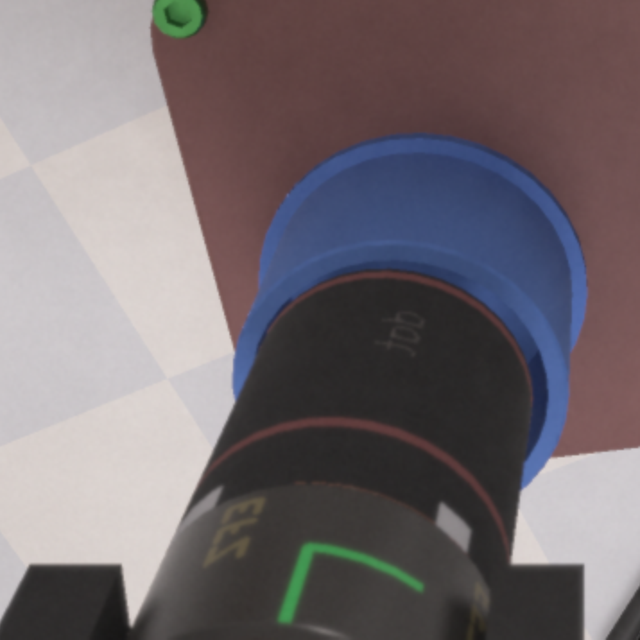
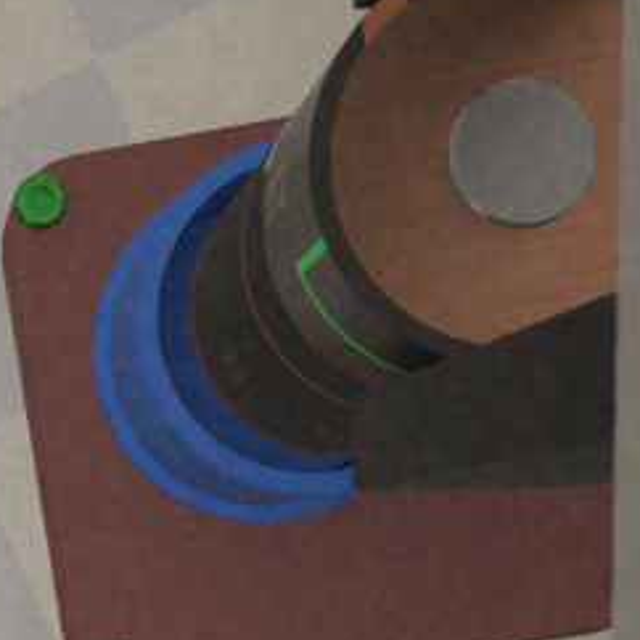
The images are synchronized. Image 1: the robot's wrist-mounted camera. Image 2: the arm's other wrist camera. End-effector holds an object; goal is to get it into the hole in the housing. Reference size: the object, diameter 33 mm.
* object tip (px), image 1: [394, 390]
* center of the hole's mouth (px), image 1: [400, 392]
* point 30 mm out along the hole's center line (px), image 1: [365, 548]
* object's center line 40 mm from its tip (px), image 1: [329, 614]
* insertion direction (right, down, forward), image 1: [0.01, -0.39, 0.92]
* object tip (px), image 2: [335, 308]
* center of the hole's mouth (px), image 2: [313, 314]
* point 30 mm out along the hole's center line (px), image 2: [384, 265]
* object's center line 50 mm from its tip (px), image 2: [475, 193]
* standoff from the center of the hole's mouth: 2 mm
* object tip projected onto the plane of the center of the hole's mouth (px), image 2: [330, 311]
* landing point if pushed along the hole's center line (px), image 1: [396, 379]

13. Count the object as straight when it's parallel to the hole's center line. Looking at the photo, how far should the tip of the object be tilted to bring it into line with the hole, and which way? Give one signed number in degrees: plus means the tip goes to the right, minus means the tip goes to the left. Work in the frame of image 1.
-2°

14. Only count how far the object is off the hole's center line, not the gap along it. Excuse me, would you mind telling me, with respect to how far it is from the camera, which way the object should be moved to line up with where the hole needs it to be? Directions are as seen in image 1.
Farther from the camera

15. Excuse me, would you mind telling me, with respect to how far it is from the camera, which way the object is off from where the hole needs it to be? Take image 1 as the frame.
Too near the camera

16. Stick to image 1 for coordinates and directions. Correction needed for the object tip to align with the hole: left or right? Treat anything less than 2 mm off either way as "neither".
neither
